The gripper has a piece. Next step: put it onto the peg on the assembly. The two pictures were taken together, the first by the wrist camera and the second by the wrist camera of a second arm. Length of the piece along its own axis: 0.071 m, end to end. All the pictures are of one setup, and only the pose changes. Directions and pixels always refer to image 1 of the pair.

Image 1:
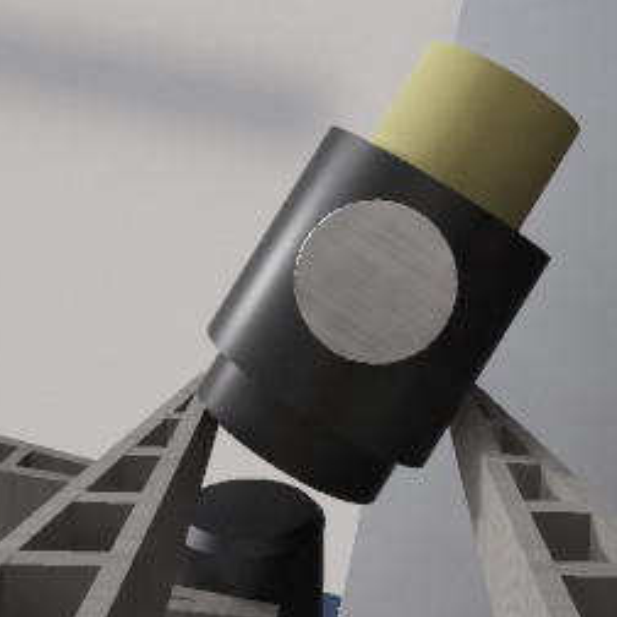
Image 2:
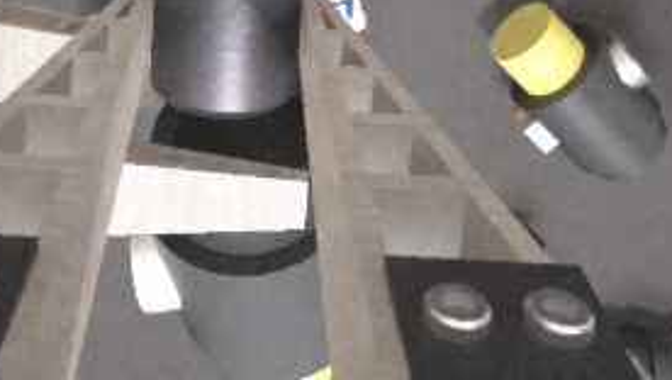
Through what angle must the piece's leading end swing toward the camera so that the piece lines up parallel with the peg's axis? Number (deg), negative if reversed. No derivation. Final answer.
-6.7
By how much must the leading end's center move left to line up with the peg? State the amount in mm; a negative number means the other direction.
6.2

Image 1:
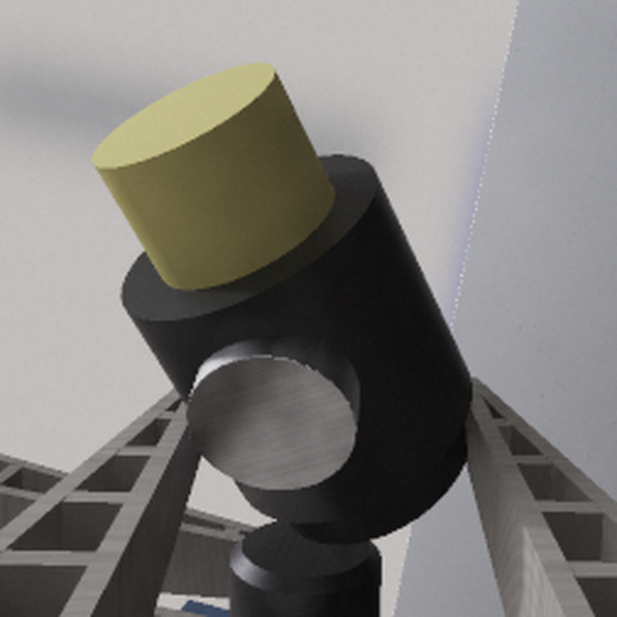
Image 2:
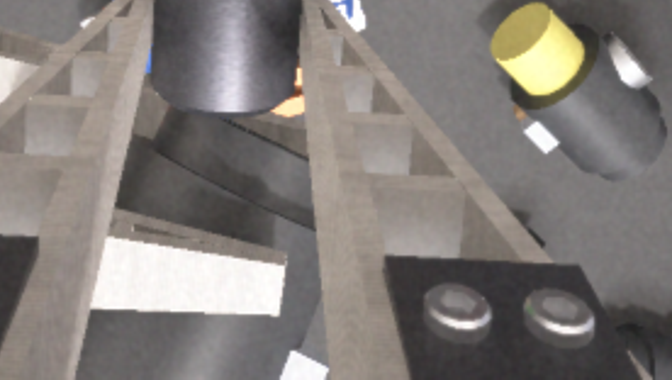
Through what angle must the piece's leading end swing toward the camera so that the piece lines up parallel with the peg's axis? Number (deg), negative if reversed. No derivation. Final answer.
19.8
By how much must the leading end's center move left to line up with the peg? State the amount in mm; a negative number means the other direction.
11.4

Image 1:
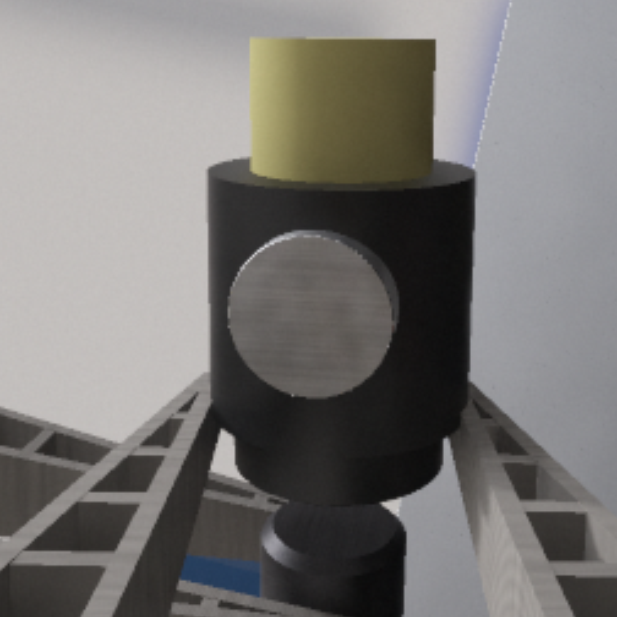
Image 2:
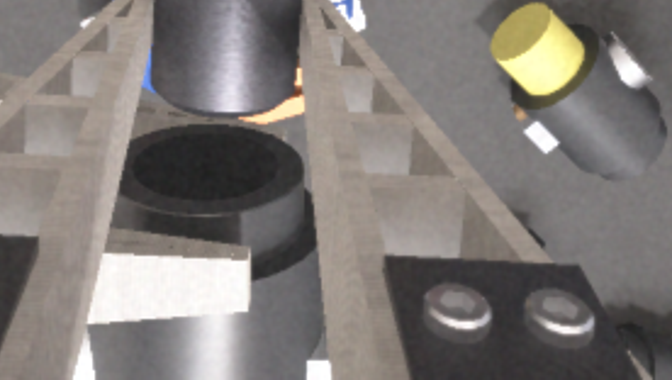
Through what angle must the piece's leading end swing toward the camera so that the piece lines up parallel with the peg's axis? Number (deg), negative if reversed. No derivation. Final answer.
-3.1
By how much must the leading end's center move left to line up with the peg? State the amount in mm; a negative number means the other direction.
0.5

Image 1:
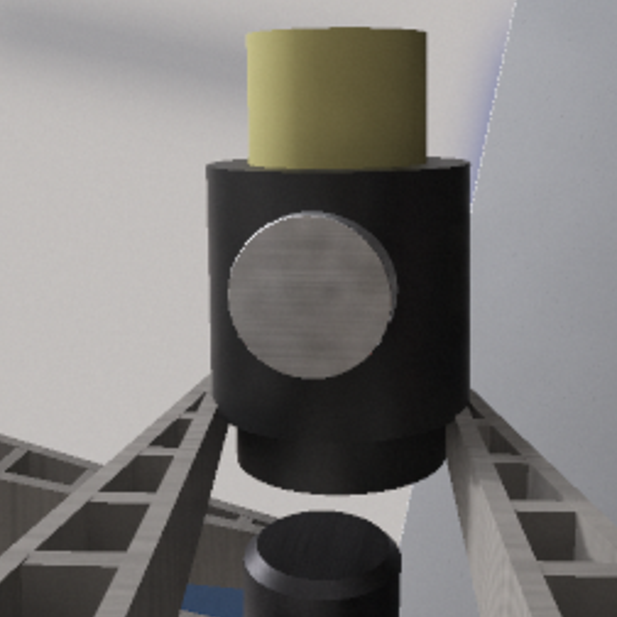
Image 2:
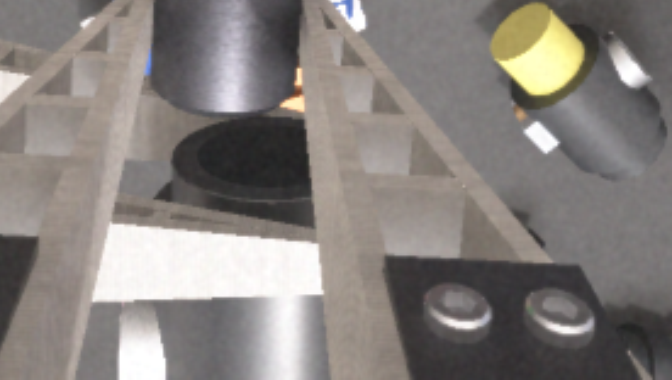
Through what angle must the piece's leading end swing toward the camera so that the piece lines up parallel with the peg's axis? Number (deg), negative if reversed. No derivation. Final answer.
-4.2
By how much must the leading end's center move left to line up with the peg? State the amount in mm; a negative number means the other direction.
2.7

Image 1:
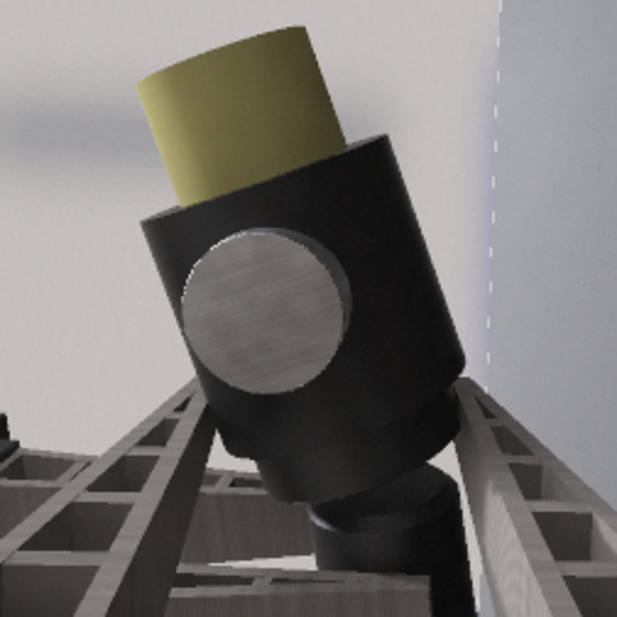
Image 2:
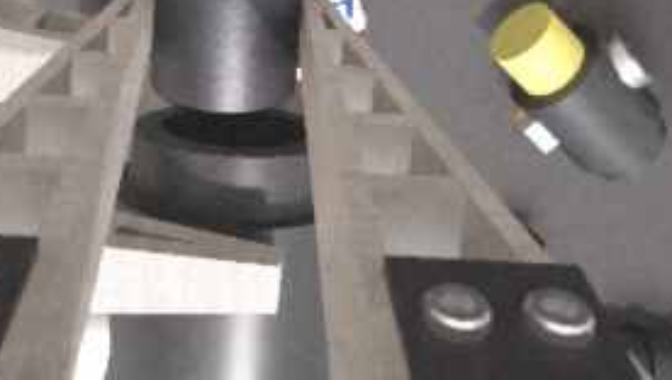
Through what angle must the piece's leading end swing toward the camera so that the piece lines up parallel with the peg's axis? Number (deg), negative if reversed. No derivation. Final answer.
-2.2
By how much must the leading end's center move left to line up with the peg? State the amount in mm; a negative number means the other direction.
-2.1

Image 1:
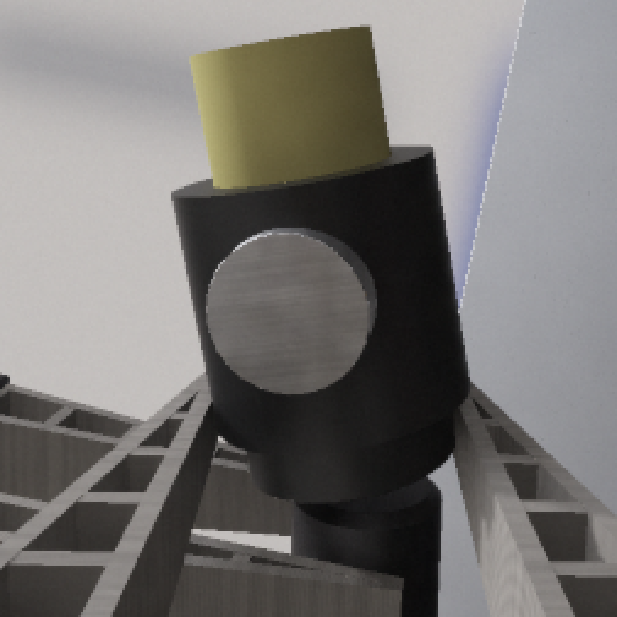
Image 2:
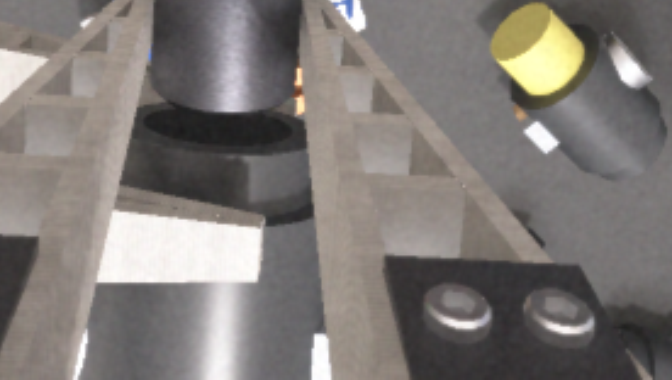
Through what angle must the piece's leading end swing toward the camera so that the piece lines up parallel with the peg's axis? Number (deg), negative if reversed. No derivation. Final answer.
-0.5
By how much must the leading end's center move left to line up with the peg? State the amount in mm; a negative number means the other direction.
-2.6
